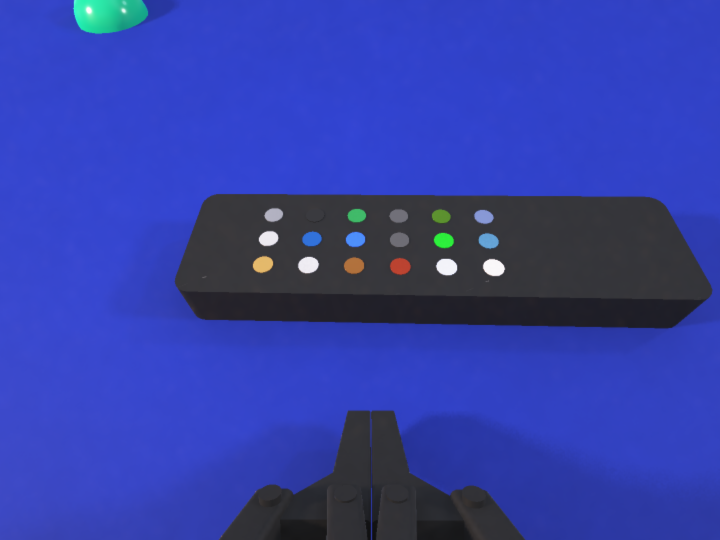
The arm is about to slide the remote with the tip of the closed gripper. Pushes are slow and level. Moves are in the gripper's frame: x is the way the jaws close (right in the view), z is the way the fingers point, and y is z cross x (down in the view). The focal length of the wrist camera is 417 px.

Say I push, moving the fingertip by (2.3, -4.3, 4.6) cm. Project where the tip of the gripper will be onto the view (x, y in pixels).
(430, 261)

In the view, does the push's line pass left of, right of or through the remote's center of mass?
Through it

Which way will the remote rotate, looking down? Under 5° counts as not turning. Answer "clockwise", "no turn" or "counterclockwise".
no turn
